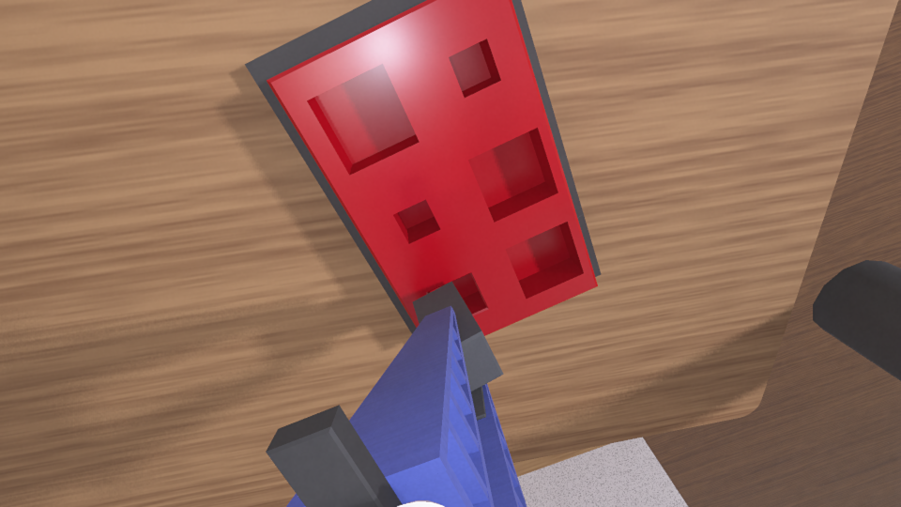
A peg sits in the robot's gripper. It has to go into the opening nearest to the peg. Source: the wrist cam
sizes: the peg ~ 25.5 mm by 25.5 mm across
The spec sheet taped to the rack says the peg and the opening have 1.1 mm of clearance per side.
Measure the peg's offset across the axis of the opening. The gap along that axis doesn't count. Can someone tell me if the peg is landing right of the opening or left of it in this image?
It's landing left of it.

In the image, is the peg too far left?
Yes

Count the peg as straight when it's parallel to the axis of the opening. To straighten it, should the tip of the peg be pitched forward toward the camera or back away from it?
The tip should be pitched forward toward the camera.

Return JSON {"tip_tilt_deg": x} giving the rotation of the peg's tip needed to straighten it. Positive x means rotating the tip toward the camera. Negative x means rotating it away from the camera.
{"tip_tilt_deg": 9}

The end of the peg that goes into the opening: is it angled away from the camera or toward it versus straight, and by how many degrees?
Away from the camera, 9°

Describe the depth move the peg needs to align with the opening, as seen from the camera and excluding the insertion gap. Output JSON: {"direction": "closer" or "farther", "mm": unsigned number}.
{"direction": "farther", "mm": 2.5}

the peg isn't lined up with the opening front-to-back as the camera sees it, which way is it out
forward, toward the camera

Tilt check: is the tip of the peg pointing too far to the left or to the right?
left

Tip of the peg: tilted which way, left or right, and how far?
6° to the left
